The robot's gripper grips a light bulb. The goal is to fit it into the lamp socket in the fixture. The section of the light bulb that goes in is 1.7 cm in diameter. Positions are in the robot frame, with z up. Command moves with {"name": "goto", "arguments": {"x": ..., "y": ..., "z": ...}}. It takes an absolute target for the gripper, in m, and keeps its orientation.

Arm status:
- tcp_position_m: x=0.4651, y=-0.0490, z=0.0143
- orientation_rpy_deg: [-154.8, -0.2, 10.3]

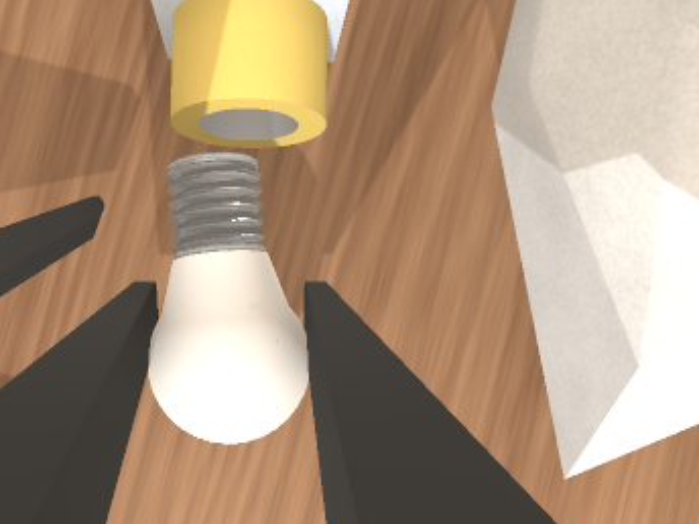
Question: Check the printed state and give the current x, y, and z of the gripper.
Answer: x=0.4651, y=-0.0490, z=0.0143
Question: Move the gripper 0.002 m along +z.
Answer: {"name": "goto", "arguments": {"x": 0.4651, "y": -0.0490, "z": 0.0163}}
